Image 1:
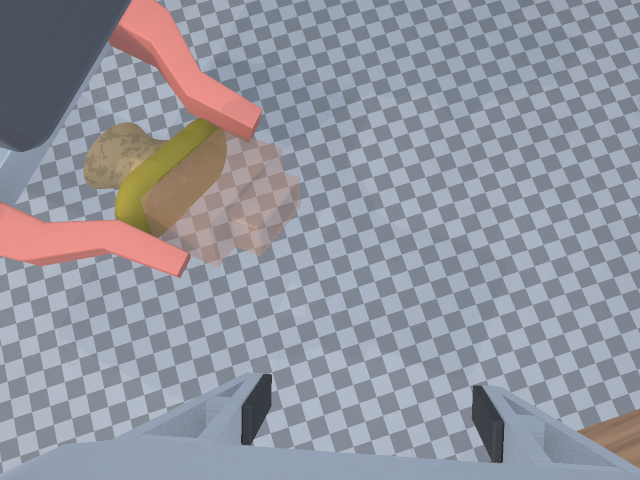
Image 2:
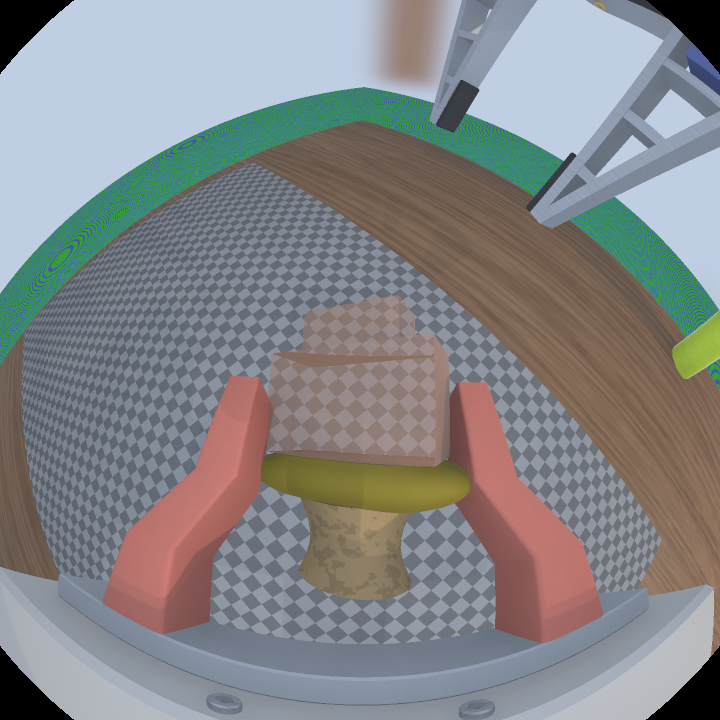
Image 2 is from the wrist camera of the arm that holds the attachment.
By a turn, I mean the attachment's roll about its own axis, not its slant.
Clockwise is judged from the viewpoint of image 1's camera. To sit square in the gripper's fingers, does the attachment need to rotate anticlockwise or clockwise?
Anticlockwise
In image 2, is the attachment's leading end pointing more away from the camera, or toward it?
Away
